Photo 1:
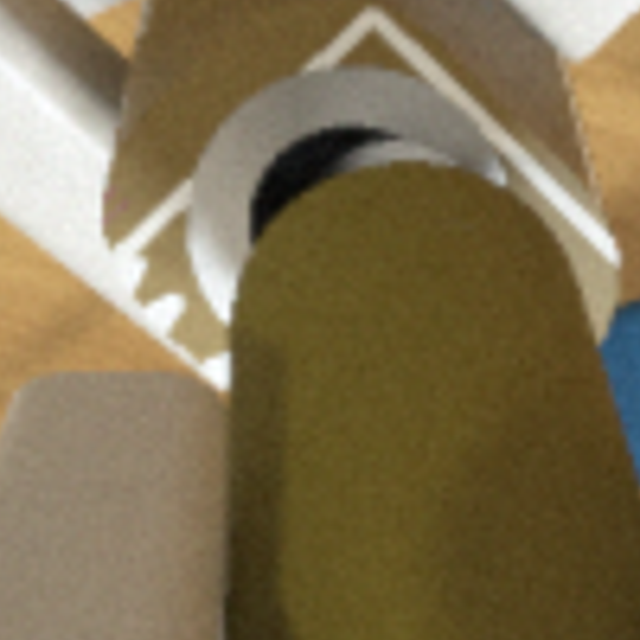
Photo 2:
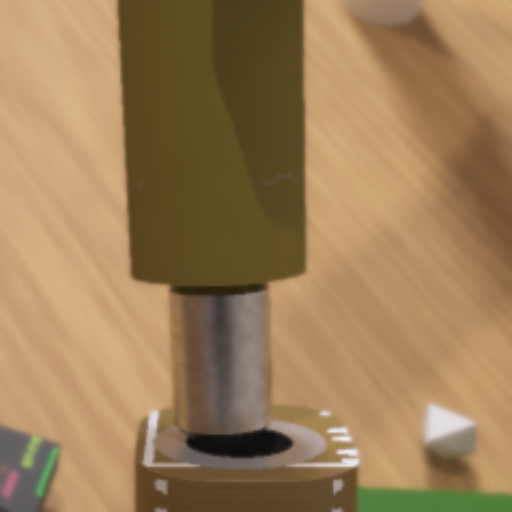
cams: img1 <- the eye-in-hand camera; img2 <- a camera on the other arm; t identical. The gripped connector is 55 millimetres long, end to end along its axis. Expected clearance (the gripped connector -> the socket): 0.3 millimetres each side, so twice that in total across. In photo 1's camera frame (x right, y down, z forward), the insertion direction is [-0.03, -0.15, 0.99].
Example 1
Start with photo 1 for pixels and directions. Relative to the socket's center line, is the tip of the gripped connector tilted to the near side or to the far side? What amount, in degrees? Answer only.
far side, 2 degrees
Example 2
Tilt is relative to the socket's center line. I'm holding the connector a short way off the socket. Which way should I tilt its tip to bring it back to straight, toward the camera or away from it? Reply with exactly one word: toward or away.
toward
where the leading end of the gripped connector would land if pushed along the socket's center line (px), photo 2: (223, 437)
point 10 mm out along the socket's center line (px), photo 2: (240, 325)
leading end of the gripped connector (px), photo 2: (223, 434)
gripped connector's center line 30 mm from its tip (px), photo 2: (212, 71)
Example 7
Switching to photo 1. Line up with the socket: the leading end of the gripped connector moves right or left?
left
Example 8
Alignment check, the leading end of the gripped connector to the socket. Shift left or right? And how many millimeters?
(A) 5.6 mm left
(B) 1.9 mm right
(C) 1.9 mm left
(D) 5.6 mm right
C
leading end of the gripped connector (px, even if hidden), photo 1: (392, 225)
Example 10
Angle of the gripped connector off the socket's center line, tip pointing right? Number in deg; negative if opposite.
-1
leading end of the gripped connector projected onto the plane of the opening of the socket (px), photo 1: (392, 223)
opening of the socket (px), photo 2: (239, 441)
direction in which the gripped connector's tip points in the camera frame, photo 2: [0.04, 0.97, 0.23]
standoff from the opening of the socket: 0.3 mm
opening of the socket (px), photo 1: (349, 221)
